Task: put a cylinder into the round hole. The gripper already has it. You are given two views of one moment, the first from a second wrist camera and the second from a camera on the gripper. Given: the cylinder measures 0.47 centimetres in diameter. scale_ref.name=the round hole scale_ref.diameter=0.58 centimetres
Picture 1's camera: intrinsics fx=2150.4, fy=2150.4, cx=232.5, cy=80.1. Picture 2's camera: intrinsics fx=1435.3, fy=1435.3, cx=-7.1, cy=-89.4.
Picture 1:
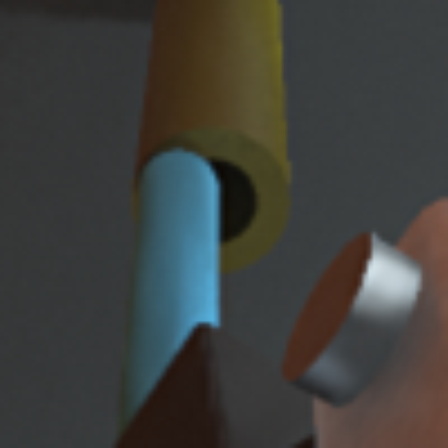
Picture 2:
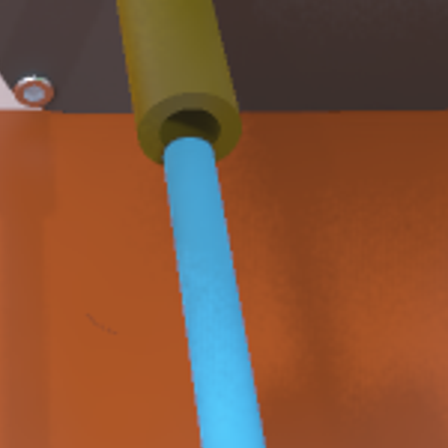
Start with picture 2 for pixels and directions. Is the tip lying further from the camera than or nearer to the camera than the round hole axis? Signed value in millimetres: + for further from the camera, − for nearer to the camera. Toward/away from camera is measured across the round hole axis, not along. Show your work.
Picture 2: tip at (187, 151), round hole at (189, 131)
Picture 1: tip at (178, 183), round hole at (210, 201)
Let g be the gap along the axis, d the offset away from picture 2's camera, and s the offset to the right in picture 2
s ≈ -0.6 mm
In picture 2 it looks 1.8 mm out along the axis: 0.69 g + 0.73 d = 1.8
In picture 1 it looks -2.0 mm across the axis (right is positive): -0.96 d - 0.29 s = -2.0
Solving: g = 0.2 mm, d = 2.3 mm
Answer: 2.3
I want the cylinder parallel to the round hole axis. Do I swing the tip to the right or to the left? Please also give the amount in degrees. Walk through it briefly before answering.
Tip at (187, 151)
30 mm back along its center line: (229, 420)
If it were straight, that would be at (239, 420)
The difference has a component of 10.1 px to the left
At about 12.95 px/mm, that's 10.1 / 12.95 = 0.8 mm
Its back end leans asin(0.8 / 30) = 2° that way, so its tip points to the right
Answer: 2° left
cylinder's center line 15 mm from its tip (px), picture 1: (173, 278)
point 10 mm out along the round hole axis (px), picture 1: (208, 267)
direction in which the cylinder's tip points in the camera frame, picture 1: [-0.01, -0.30, 0.95]
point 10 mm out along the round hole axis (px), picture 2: (205, 209)
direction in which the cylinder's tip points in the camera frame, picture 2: [0.00, -0.56, 0.83]
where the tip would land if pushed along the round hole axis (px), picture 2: (187, 150)
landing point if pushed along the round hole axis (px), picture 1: (178, 182)
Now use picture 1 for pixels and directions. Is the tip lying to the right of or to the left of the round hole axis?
left
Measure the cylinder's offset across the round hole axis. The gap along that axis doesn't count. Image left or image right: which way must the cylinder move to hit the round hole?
Image right
